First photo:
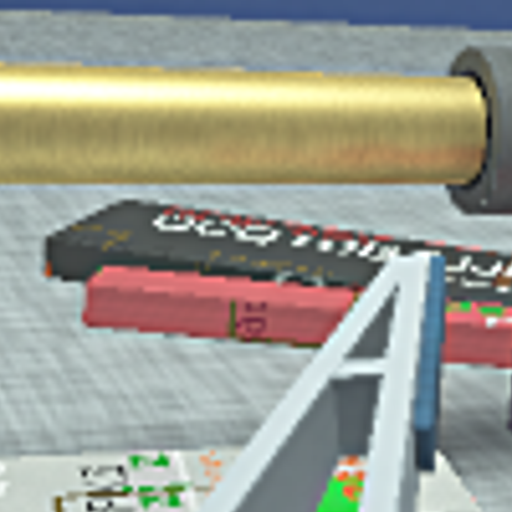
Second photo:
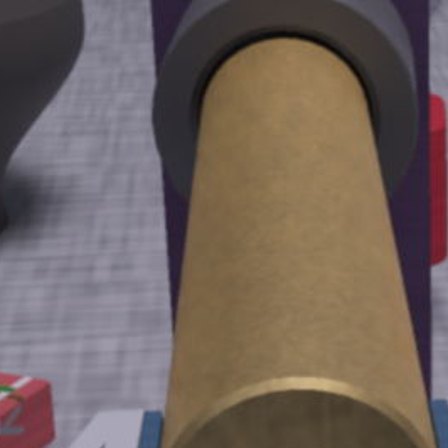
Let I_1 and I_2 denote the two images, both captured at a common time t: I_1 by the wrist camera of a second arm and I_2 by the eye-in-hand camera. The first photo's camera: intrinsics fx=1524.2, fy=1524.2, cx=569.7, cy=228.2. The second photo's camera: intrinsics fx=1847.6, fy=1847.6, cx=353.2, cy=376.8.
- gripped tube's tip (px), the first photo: (464, 130)
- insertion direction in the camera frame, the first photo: [0.90, 0.00, 0.43]
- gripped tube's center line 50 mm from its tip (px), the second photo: (289, 247)
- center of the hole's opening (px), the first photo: (467, 130)
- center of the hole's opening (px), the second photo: (284, 119)
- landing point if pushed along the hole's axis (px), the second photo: (285, 120)
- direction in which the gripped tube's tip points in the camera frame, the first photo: [0.88, -0.02, 0.47]
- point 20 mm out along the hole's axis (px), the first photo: (372, 128)
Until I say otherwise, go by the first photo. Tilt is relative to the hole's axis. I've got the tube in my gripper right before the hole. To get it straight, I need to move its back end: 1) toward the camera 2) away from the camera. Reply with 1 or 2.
2
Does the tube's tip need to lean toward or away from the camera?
It needs to lean toward the camera.
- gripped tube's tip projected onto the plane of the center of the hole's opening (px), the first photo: (467, 130)
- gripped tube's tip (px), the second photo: (284, 121)
